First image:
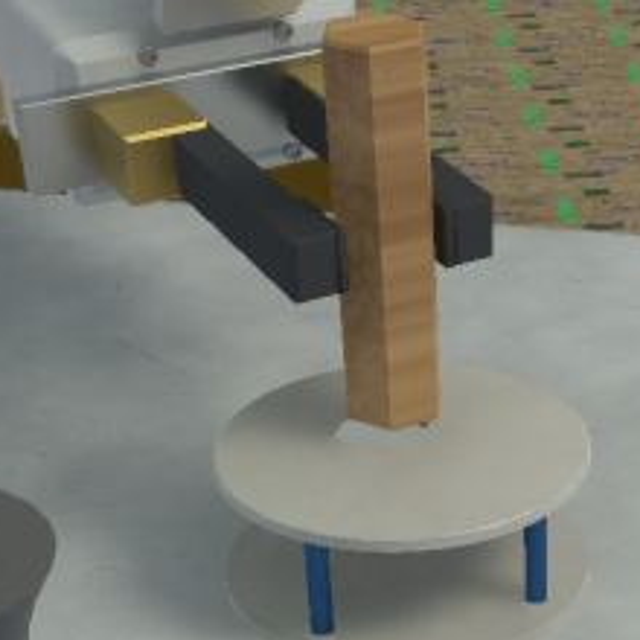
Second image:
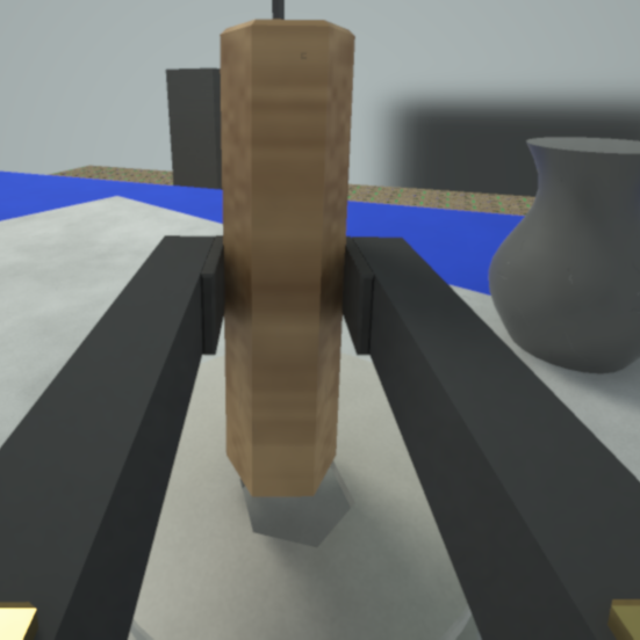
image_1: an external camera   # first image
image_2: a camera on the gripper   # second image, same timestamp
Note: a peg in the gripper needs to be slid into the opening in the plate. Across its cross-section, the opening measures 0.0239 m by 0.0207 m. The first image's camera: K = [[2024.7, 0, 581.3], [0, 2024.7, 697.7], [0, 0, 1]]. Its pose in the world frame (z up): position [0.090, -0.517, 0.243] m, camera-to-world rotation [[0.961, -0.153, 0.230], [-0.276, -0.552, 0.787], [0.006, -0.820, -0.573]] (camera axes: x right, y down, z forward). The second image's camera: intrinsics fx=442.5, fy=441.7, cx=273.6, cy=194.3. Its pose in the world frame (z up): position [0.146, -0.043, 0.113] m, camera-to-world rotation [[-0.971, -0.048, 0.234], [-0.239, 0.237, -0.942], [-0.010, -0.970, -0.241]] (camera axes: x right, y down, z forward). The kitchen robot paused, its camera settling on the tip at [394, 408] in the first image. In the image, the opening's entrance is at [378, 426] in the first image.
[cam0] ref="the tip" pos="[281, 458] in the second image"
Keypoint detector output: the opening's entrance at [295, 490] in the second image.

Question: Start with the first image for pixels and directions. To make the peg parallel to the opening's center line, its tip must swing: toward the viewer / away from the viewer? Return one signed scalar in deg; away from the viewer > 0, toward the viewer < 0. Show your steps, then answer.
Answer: If it were straight, the peg would be seen about 63° from end-on
It's seen about 61° from end-on
Its top leans 63 - 61 = 2° toward the viewer, so its tip points away from the viewer
=> -2
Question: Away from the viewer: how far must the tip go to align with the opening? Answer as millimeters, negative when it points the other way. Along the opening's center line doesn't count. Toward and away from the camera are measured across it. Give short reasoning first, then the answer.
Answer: The first image: tip at [394, 408], opening at [378, 426]
The second image: tip at [281, 458], opening at [295, 490]
Let g be the gap along the axis, d the offset away from the first image's camera, and s the offset to the right in the first image
s ≈ 3.8 mm
In the first image it looks 3.7 mm out along the axis: 0.89 g + 0.46 d = 3.7
In the second image it looks 5.4 mm out along the axis: 0.67 g - 0.69 d + 0.27 s = 5.4
Solving: g = 4.9 mm, d = -1.5 mm
=> 1.5
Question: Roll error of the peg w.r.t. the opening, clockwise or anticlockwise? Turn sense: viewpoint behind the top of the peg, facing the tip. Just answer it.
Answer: anticlockwise
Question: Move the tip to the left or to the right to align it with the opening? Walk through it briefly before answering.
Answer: Tip at [394, 408], opening at [378, 426]
Gap along the axis ≈ 5.0 mm
Pushed straight in, it lands at [395, 428]
Its miss has a component of 17.0 px to the right
Scale that way ≈ 4.49 px/mm
Offset = 17.0 / 4.49 = 3.8 mm
=> left
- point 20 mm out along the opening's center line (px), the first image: [374, 343]
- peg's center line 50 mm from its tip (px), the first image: [382, 195]
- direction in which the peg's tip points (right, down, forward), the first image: [-0.01, 0.80, 0.60]
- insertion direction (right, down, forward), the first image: [-0.01, 0.82, 0.57]
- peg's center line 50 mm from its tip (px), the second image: [284, 226]
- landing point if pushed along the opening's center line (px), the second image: [281, 478]
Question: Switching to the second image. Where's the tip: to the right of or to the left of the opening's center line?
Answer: left
